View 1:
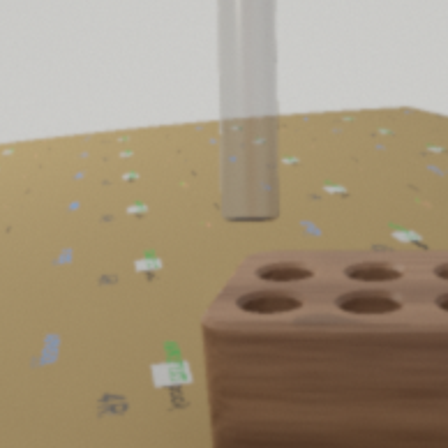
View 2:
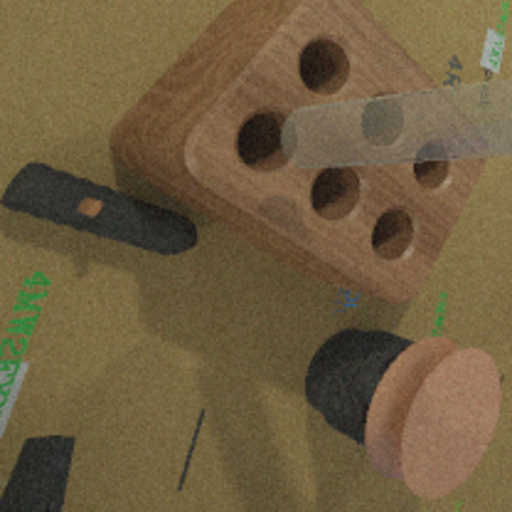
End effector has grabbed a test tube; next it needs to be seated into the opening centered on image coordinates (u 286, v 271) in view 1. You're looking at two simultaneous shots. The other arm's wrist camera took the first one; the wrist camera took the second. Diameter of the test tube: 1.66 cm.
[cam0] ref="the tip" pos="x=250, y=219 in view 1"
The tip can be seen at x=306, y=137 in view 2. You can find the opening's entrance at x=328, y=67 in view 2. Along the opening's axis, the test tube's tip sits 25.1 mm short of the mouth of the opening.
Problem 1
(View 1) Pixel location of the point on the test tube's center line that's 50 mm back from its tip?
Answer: x=247, y=45
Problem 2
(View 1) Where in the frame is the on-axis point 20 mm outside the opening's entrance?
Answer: x=283, y=212
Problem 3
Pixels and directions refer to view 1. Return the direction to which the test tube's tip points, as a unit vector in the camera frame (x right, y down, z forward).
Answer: [0.02, 0.98, 0.18]
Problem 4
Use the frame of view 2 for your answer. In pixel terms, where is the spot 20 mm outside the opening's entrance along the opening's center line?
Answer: x=366, y=65
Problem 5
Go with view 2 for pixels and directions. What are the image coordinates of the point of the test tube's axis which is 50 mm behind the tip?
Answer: x=449, y=123
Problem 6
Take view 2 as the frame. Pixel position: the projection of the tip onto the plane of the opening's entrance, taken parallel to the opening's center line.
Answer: x=258, y=133
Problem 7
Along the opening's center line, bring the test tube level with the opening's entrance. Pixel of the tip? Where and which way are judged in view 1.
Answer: x=255, y=301
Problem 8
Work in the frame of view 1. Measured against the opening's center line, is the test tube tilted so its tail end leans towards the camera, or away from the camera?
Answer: away
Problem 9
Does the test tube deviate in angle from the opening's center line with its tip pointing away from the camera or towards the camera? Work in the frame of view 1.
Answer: towards
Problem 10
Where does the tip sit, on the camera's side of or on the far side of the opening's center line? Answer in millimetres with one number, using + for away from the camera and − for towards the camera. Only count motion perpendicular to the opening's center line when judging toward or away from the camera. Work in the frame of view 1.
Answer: -28
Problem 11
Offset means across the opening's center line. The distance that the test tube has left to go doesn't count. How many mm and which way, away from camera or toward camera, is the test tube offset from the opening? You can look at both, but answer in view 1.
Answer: 28 mm toward the camera.
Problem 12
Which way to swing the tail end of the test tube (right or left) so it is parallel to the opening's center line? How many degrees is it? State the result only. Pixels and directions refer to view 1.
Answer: left, 2.7°
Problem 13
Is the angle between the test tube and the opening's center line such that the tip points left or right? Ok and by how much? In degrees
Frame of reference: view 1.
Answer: left, 2.7°
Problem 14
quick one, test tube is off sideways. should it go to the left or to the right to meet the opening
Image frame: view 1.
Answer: to the right
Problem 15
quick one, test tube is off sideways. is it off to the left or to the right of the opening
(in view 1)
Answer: to the left
